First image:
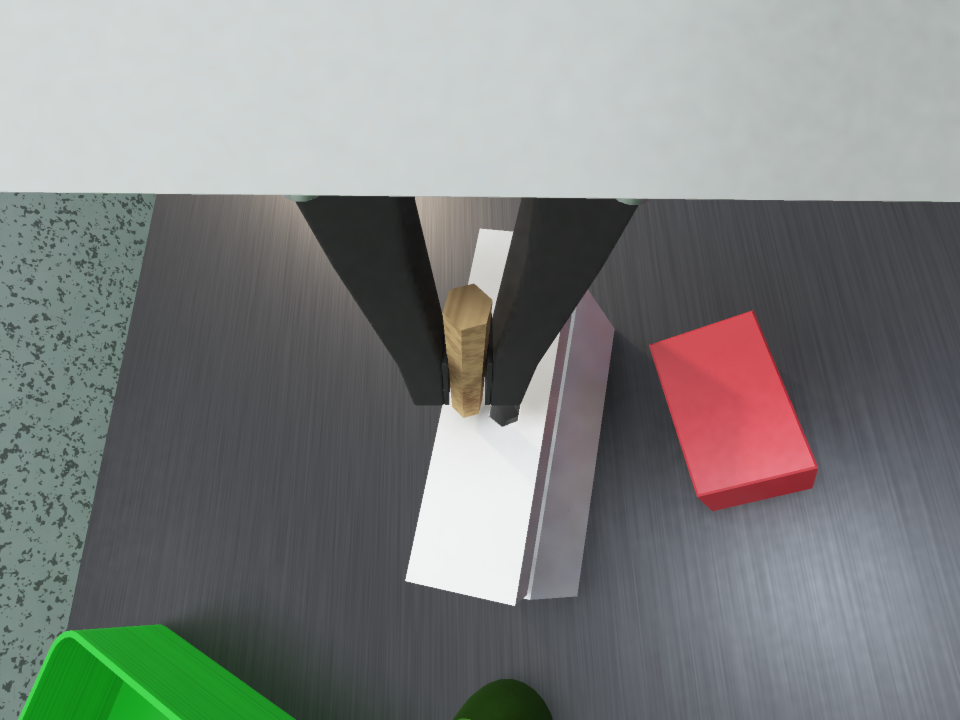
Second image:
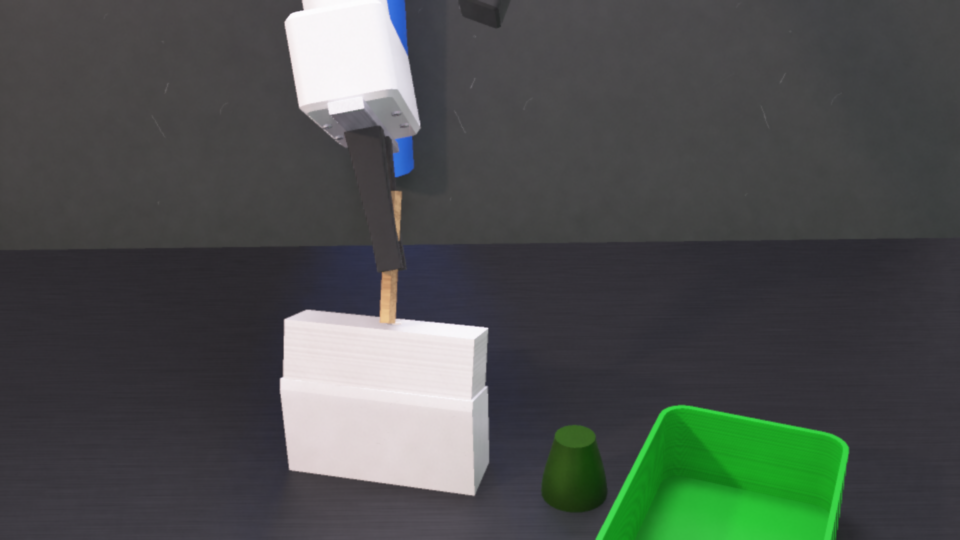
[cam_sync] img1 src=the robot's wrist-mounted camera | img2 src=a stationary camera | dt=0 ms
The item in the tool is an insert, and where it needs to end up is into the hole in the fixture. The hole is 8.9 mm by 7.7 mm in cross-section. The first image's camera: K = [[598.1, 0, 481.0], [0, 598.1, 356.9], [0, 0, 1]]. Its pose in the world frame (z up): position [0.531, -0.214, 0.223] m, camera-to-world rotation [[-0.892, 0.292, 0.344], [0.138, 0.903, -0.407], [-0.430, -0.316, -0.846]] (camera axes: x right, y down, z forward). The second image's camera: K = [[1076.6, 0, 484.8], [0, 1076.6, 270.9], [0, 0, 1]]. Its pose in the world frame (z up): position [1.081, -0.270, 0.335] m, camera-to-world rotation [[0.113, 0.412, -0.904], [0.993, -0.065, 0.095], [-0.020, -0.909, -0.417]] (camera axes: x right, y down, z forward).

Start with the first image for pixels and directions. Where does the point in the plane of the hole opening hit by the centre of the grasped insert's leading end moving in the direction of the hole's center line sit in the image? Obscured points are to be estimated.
(468, 404)

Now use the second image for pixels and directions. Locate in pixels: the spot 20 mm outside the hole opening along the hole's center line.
(395, 285)

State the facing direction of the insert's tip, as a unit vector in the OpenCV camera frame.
[-0.05, 1.00, -0.04]

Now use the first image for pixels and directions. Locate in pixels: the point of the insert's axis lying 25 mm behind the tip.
(467, 377)

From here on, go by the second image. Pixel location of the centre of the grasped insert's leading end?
(387, 323)

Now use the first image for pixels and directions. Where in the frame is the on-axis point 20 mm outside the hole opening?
(493, 393)

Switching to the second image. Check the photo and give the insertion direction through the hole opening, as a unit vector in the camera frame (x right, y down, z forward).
[-0.05, 0.99, 0.16]

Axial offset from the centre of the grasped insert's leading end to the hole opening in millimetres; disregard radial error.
2.0 mm

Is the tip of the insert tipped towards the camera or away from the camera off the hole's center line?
Towards

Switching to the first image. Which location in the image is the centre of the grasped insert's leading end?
(467, 402)

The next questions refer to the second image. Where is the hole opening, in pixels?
(393, 323)

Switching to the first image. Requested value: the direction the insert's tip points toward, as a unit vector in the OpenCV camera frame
[-0.02, 0.31, 0.95]

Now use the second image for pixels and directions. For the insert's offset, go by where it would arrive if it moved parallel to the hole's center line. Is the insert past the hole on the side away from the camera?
No

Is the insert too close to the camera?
Yes.

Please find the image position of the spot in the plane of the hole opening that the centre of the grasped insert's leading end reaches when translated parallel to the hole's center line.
(387, 326)

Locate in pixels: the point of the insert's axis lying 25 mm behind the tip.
(389, 273)

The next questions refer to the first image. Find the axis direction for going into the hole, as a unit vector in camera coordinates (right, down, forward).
[0.17, 0.29, 0.94]

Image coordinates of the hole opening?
(504, 410)

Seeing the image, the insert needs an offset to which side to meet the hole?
The right
